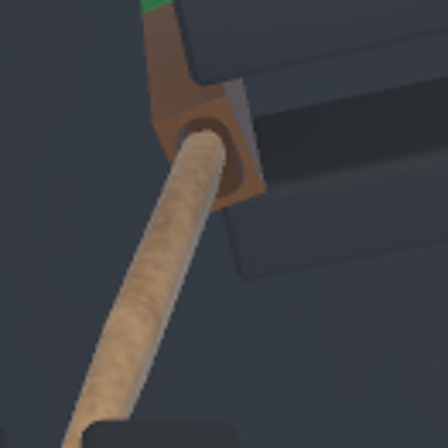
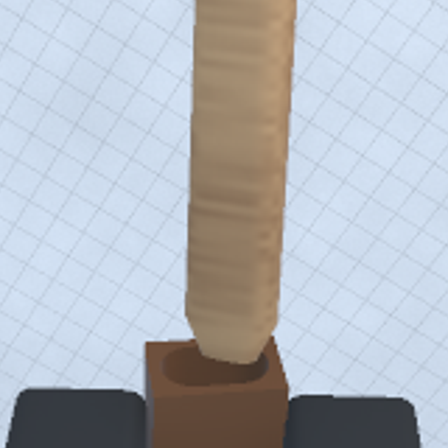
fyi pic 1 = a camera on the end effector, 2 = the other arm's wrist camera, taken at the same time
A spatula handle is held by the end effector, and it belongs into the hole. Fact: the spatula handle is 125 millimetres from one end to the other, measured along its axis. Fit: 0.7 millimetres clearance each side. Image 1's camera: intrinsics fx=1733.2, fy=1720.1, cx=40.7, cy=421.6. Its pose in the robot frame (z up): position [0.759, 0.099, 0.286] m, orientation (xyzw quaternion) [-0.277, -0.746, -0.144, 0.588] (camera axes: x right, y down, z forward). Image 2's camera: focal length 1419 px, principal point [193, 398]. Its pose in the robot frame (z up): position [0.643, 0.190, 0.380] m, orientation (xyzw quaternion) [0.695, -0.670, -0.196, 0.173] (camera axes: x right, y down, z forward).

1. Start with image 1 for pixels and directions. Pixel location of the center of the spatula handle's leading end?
[206, 152]
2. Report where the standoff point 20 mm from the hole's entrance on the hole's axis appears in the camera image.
[222, 237]
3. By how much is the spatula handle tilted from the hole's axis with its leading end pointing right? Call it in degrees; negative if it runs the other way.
15
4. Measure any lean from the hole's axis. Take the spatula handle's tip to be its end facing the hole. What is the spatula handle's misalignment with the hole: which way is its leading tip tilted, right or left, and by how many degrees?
Right, 15 degrees
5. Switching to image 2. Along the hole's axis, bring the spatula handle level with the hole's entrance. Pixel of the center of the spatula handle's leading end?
[228, 363]
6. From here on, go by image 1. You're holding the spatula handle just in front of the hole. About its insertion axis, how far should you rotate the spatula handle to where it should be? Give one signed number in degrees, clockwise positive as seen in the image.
-32°
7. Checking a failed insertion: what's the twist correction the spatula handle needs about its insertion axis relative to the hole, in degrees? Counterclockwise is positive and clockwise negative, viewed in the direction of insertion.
32°
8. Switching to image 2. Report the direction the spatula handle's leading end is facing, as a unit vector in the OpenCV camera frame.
[-0.03, 0.91, 0.40]
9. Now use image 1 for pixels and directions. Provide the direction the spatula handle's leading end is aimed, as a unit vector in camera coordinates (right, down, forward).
[0.26, -0.59, 0.76]
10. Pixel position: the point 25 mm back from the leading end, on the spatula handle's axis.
[162, 261]
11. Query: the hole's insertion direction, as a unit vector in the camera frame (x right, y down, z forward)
[0.01, -0.56, 0.83]
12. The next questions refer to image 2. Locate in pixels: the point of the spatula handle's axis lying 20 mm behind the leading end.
[238, 161]
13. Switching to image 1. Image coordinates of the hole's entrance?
[210, 158]
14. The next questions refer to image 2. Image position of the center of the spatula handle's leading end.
[229, 355]
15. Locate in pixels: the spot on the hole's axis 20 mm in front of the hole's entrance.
[221, 193]
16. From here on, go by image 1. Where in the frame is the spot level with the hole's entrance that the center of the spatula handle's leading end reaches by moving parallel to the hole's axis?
[205, 148]
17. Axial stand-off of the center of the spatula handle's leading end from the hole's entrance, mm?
1 mm
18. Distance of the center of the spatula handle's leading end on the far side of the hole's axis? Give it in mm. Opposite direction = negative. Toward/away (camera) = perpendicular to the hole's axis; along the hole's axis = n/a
-1
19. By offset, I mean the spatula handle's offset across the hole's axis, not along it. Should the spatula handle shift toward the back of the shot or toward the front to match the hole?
Toward the back
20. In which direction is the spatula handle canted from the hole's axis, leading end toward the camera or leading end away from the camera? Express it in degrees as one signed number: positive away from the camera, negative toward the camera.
-1
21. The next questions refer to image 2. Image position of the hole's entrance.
[215, 364]
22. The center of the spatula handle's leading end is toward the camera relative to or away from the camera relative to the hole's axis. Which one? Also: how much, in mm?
0 mm
